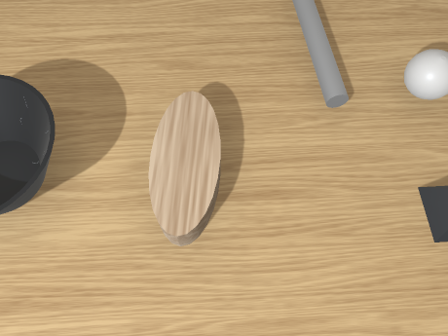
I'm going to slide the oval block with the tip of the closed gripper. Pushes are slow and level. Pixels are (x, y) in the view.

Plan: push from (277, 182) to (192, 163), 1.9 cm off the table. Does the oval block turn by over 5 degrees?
No
